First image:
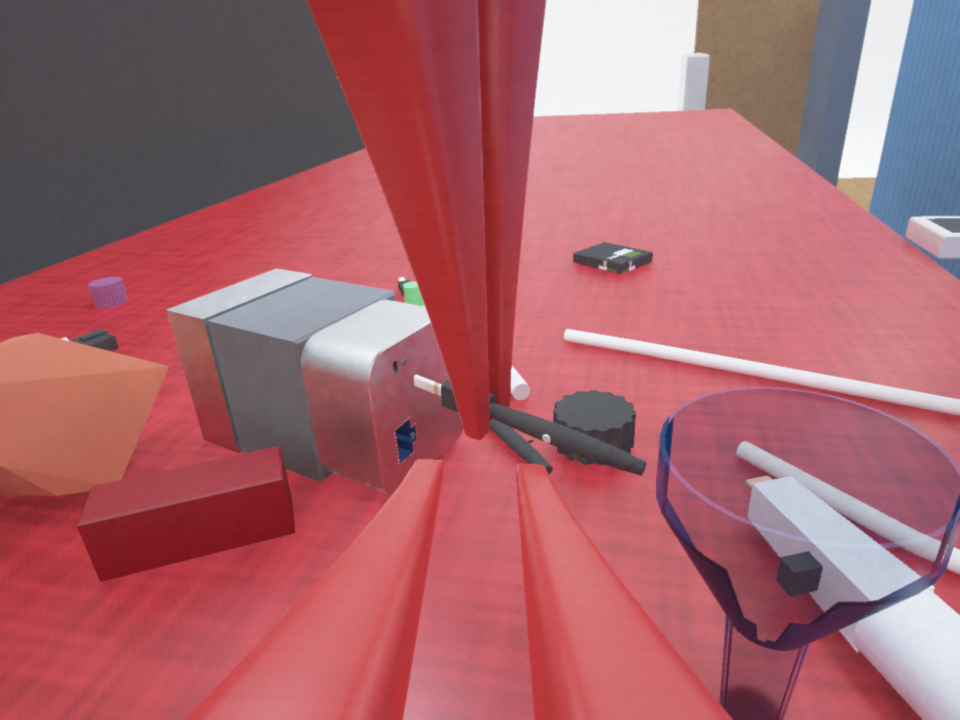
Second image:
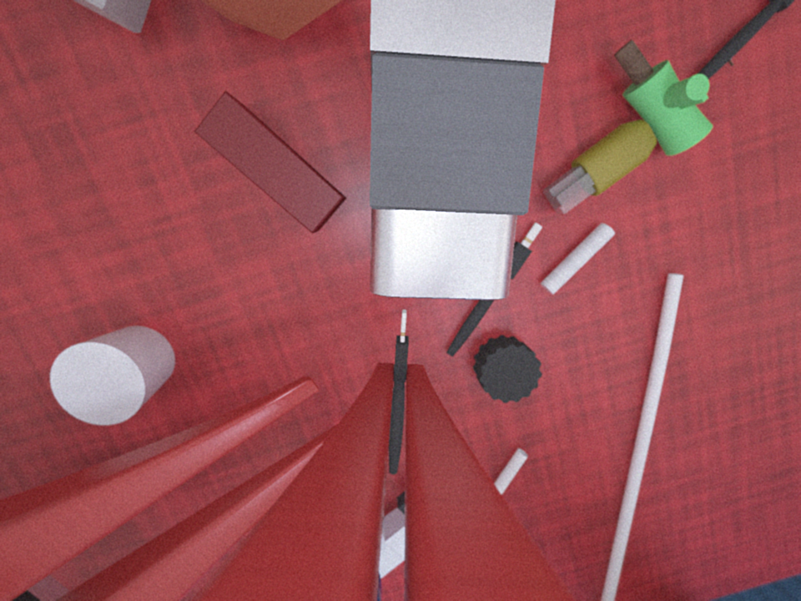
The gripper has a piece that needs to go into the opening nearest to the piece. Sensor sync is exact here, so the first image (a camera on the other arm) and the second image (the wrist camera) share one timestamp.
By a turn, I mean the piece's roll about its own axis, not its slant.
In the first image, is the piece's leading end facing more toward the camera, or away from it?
Away
